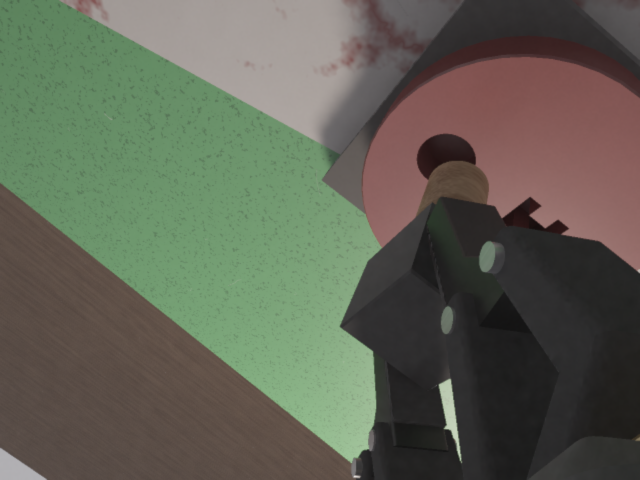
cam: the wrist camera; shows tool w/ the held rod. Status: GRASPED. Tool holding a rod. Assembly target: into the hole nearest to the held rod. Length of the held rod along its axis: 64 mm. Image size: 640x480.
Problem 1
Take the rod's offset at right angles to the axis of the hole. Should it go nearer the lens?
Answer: No

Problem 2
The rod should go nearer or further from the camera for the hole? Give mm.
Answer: Further, 5.8 mm.

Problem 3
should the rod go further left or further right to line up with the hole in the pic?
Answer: further left

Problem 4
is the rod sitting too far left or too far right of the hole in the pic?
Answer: too far right
